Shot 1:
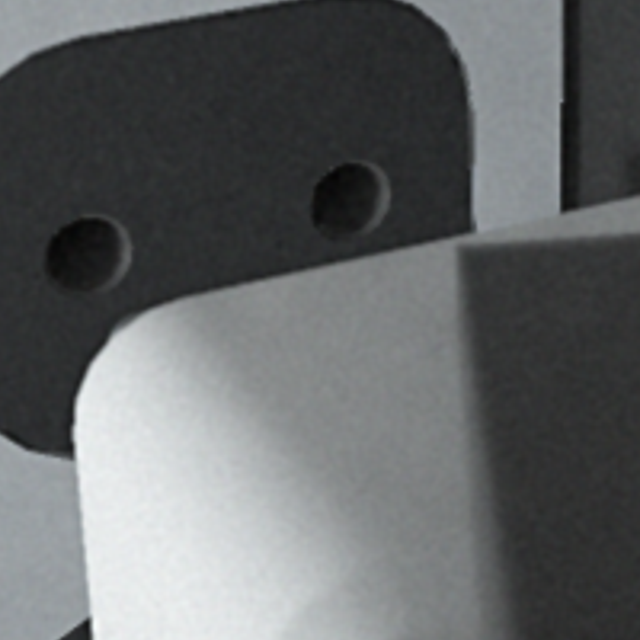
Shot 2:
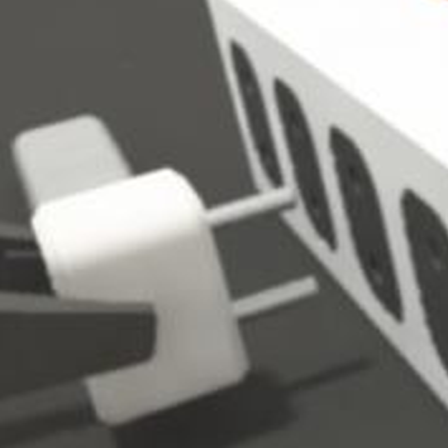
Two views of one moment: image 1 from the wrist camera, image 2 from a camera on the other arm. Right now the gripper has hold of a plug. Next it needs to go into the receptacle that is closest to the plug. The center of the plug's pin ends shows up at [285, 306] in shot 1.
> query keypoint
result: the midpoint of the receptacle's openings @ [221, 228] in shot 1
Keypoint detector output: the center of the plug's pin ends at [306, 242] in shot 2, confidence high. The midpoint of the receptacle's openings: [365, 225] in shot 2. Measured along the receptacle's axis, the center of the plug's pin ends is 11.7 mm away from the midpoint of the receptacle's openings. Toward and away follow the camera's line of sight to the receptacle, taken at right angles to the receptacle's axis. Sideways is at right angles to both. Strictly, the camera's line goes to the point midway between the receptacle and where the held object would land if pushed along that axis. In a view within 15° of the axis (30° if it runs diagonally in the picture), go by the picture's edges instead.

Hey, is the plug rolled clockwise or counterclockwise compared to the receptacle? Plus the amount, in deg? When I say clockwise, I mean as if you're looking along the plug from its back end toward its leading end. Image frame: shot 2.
0 degrees
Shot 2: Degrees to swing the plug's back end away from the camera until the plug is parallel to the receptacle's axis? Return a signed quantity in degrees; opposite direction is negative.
0
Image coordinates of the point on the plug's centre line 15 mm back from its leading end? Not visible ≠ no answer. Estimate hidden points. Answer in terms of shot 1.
[390, 424]
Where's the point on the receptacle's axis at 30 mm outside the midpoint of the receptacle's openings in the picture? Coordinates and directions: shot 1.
[421, 450]
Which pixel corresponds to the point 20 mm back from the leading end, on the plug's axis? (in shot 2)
[201, 275]
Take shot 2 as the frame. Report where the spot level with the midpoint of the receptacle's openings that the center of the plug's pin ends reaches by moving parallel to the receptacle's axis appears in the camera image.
[364, 223]
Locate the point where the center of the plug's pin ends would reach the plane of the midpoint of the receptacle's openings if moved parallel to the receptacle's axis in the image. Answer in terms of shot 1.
[218, 231]
